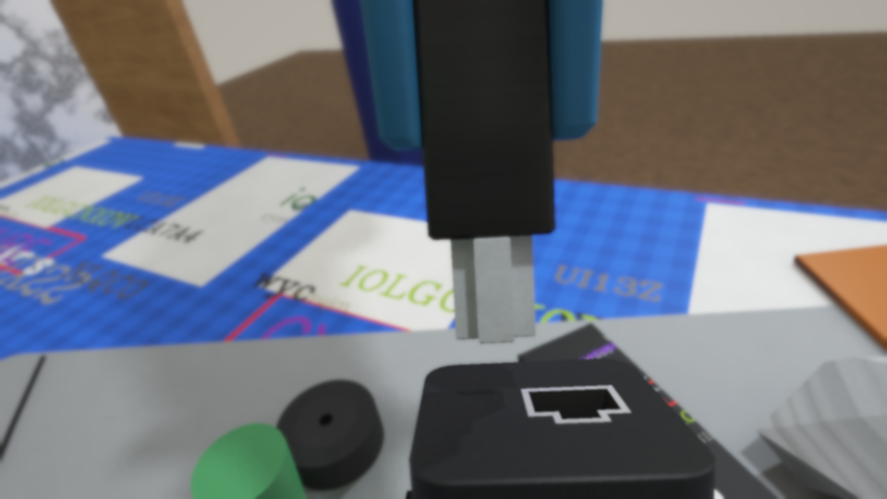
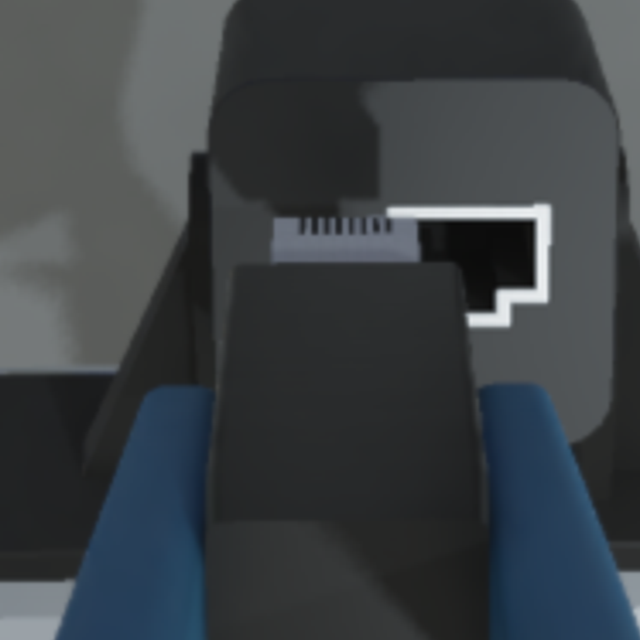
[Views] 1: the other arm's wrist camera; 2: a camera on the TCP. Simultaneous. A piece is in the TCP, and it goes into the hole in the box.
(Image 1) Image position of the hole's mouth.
[572, 400]

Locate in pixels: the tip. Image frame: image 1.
[494, 331]

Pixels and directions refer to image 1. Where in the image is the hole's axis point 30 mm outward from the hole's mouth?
[567, 192]

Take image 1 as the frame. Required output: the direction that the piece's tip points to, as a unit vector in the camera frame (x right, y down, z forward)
[0.06, 0.99, 0.14]

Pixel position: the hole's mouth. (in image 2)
[468, 254]

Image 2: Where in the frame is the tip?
[345, 253]

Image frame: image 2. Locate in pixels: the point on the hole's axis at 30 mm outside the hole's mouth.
[489, 407]

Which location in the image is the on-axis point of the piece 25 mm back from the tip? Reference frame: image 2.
[346, 384]

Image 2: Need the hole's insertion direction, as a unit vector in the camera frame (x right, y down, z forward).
[-0.02, -0.27, 0.96]

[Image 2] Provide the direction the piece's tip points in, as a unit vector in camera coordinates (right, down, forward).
[-0.02, -0.27, 0.96]

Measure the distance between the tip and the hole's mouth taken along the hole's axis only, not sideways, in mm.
9.5 mm

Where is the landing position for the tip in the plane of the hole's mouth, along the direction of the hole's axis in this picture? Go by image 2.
[345, 211]

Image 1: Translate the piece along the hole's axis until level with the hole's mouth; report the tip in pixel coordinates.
[497, 391]

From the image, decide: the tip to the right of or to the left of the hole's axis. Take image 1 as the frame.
Left

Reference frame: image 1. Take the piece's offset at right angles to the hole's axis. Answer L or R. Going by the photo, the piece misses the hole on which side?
L

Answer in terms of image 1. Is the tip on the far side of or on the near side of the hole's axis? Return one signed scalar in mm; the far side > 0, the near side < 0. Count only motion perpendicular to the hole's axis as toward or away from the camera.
2.8
